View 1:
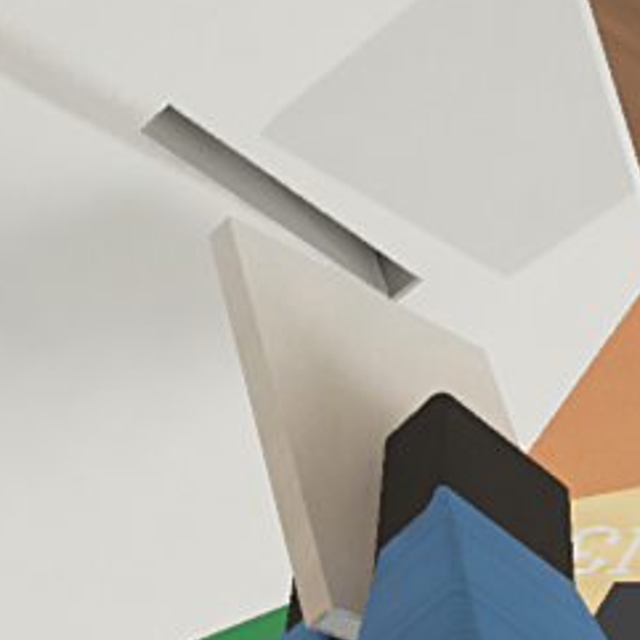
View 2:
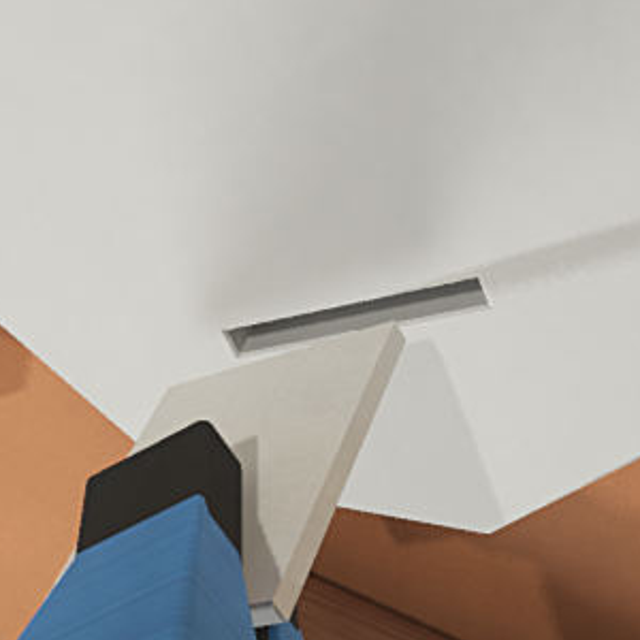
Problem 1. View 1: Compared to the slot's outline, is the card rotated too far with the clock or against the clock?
against
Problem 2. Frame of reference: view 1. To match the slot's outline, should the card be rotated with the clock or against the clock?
with
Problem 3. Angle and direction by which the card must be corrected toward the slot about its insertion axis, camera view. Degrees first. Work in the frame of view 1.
5° clockwise
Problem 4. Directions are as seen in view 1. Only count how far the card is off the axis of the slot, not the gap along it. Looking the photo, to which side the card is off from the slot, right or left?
Right
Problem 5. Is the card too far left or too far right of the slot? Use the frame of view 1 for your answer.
right
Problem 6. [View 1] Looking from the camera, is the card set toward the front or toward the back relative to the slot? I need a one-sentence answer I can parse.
It is set toward the back.
